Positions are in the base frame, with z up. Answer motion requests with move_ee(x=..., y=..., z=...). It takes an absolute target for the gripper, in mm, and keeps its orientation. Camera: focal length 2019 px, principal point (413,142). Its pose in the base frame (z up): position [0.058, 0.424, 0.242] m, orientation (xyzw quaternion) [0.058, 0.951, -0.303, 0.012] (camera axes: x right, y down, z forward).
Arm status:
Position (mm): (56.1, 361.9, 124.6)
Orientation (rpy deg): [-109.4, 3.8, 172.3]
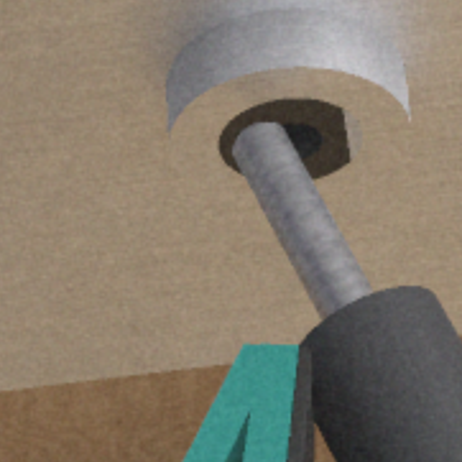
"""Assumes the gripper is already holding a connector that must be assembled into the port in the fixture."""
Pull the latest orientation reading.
[-109.4, 3.8, 172.3]
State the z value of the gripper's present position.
124.6 mm
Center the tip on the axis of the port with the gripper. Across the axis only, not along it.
move_ee(x=53.9, y=361.9, z=119.2)
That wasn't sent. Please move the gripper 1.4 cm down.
move_ee(x=56.1, y=361.9, z=110.6)
